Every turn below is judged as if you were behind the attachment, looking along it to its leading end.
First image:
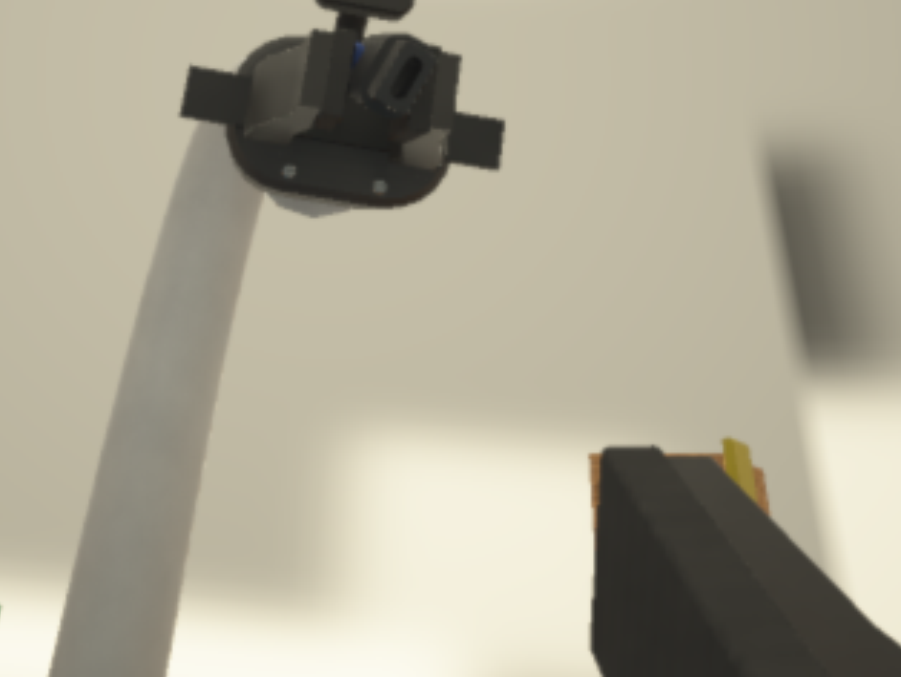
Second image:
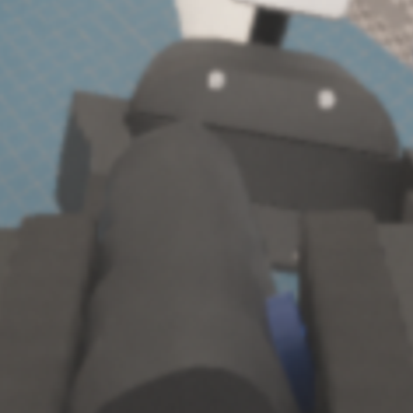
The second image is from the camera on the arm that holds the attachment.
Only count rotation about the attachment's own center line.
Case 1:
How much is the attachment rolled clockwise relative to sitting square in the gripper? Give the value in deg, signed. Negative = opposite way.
-20.3

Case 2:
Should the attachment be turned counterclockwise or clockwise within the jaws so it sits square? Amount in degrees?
20.3° clockwise
